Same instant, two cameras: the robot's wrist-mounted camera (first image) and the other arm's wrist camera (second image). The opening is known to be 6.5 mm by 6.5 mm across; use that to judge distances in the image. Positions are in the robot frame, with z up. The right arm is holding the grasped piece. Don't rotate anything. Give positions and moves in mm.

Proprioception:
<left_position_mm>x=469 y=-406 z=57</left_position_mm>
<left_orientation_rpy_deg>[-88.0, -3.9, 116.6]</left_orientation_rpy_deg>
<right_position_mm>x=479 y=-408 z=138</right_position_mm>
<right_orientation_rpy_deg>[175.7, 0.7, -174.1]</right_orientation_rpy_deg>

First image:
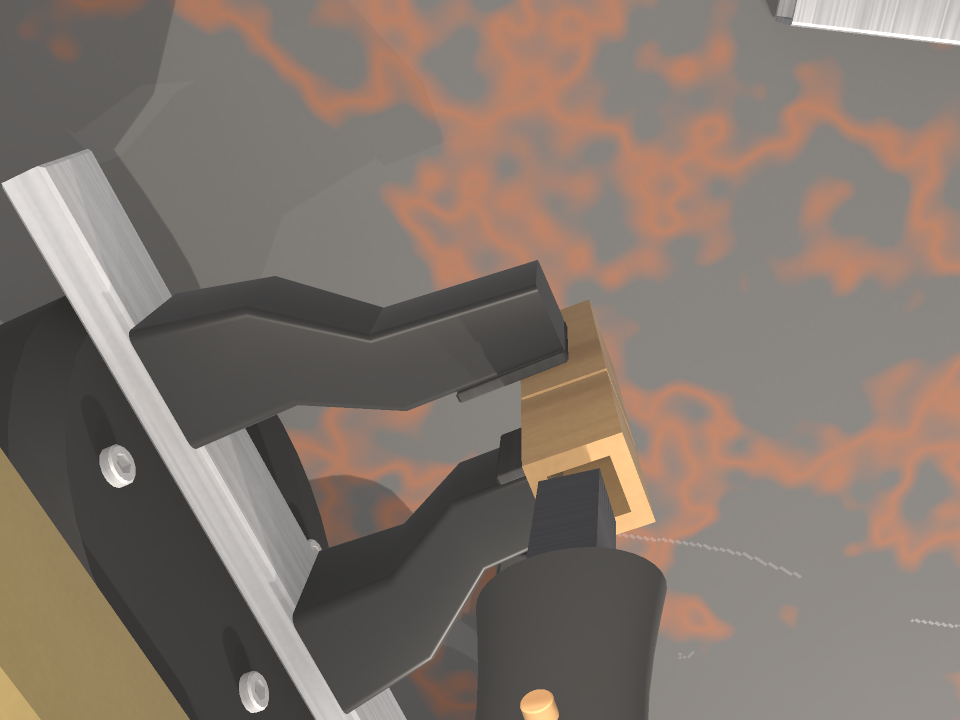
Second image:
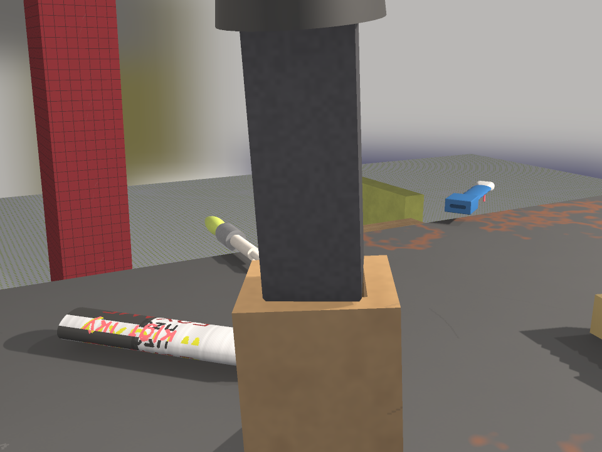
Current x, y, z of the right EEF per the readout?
x=479 y=-408 z=138
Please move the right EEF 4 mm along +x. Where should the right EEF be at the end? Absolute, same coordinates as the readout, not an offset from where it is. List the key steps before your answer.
Now at x=479 y=-408 z=138
Move by x=4 y=0 z=0
x: 479 + 4 = 483
y: -408 + 0 = -408
z: 138 + 0 = 138
Final answer: x=483 y=-408 z=138
